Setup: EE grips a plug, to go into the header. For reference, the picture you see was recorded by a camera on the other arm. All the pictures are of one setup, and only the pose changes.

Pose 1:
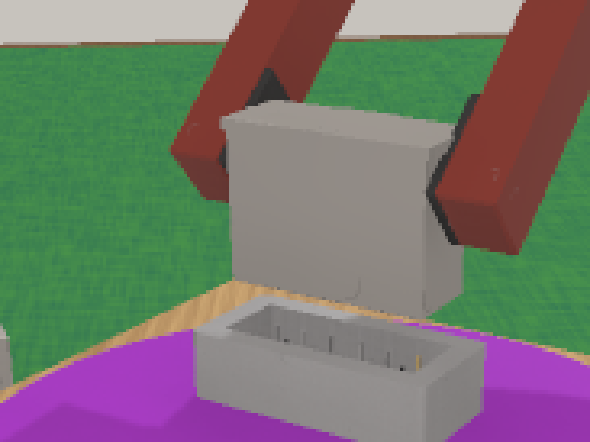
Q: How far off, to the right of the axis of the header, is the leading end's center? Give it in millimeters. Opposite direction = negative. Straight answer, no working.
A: 1.4
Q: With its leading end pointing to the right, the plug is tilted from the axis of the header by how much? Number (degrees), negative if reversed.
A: 1
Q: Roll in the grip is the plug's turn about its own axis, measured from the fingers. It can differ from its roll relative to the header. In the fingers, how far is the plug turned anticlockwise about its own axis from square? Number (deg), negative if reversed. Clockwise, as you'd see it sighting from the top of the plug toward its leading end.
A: 0
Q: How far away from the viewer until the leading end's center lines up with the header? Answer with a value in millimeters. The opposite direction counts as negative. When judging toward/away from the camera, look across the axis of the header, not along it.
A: -2.1
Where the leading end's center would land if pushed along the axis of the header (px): (345, 332)

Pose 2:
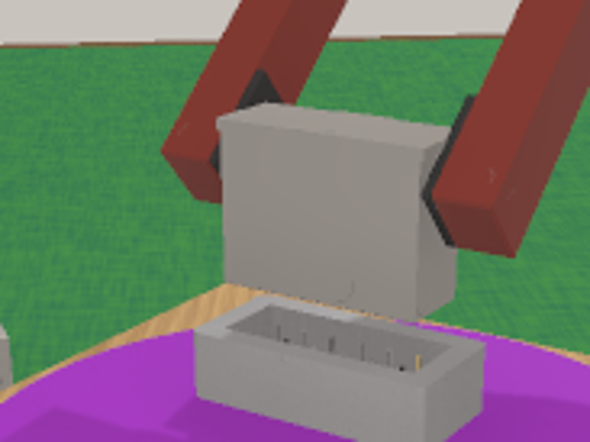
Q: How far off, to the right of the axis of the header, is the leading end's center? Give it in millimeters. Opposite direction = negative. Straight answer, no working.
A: 0.0
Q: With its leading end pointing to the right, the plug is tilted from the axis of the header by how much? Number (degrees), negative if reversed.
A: 0
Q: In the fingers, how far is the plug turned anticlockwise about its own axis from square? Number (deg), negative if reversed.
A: 0
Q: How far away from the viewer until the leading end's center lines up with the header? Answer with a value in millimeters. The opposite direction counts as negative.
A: 0.0
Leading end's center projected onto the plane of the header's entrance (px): (337, 336)

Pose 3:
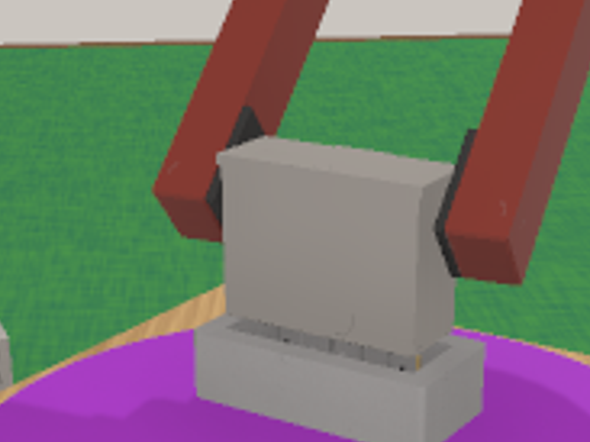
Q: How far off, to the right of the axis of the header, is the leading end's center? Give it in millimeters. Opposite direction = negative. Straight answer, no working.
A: 0.0
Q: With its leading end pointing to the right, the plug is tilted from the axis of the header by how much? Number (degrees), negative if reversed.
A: 0
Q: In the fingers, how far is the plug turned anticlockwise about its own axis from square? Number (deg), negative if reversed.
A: -8
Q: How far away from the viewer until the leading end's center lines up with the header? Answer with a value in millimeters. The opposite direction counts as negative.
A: 0.0
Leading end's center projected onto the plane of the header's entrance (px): (337, 336)

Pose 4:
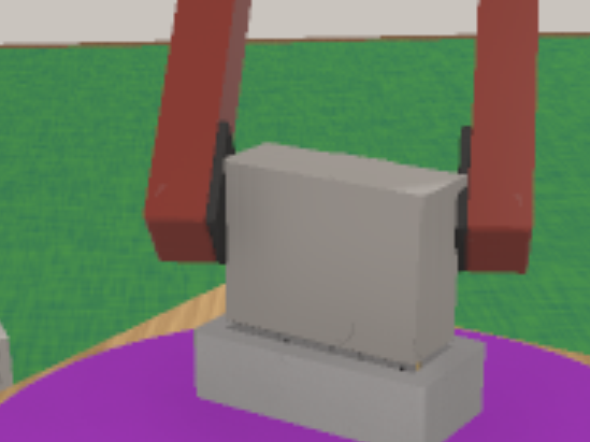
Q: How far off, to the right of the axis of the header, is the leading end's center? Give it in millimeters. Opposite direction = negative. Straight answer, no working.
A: 0.1
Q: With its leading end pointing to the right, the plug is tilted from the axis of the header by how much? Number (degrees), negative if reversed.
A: 0
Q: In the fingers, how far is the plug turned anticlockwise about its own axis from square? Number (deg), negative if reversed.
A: -26
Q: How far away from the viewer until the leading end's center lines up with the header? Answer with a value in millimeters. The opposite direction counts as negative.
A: 0.0
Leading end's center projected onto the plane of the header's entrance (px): (337, 336)

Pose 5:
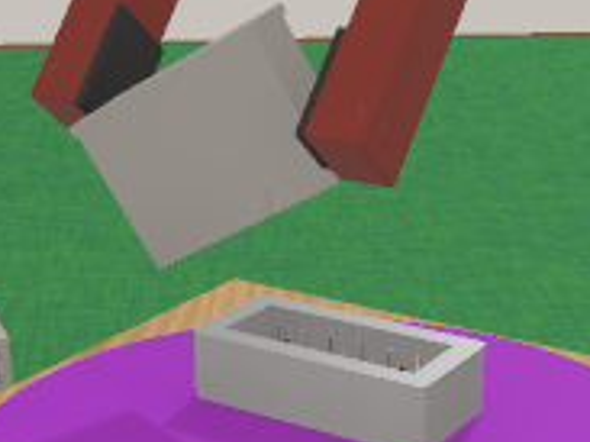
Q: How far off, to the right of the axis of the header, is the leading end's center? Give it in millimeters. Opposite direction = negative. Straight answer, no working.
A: -14.1
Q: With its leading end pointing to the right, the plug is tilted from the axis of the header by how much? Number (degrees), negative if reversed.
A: 29
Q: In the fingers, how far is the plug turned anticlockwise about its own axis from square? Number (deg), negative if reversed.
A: 18
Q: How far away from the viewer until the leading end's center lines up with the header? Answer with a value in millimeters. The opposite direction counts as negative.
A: -9.0
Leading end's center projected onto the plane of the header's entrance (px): (260, 319)

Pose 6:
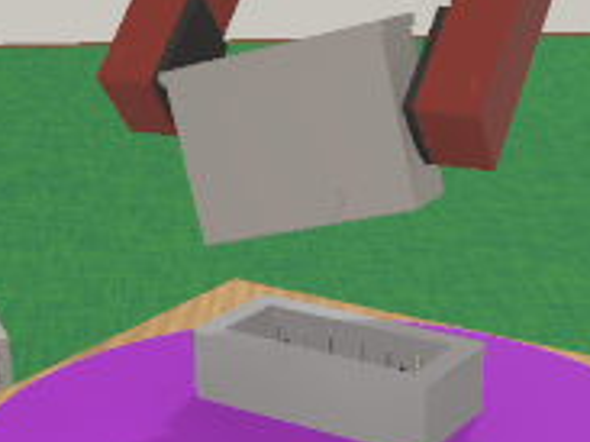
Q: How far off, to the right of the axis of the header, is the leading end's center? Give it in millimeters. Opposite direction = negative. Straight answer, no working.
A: -2.5
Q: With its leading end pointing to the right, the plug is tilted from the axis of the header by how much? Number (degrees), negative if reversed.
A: 13
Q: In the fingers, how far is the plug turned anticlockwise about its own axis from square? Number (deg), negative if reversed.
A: 3
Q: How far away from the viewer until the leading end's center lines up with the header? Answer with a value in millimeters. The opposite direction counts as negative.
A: 4.5
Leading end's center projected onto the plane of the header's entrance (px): (323, 346)

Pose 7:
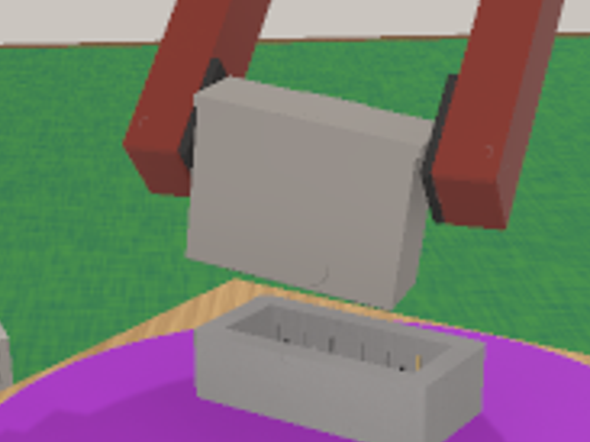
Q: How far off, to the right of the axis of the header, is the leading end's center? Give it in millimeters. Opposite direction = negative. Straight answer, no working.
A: -6.6
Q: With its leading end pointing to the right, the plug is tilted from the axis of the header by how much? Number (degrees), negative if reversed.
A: -7
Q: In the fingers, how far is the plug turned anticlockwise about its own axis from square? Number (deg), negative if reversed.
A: 0
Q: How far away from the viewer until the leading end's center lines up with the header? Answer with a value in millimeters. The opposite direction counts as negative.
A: -4.5
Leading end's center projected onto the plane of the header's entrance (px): (300, 327)

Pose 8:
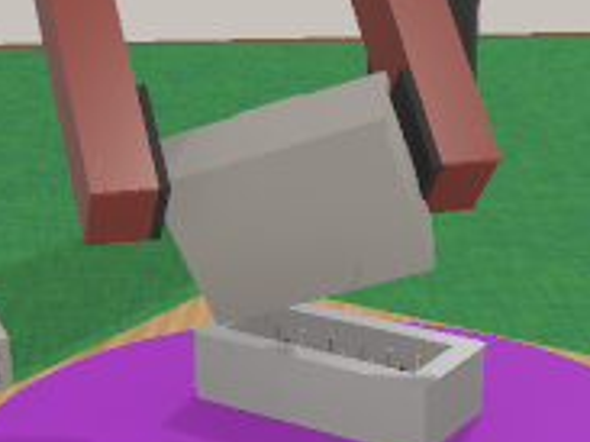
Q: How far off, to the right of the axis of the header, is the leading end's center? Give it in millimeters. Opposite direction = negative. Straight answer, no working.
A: -2.2
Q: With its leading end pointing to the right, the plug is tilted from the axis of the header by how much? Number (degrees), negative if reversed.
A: 19
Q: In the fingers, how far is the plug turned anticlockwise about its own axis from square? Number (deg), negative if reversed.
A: -22
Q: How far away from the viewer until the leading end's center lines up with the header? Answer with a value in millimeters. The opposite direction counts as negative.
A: 3.2
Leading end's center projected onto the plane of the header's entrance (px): (325, 343)
